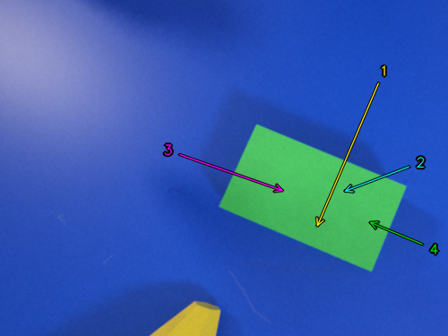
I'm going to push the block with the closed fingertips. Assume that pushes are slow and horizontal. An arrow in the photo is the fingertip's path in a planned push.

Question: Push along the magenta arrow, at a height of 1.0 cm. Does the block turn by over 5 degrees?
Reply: No
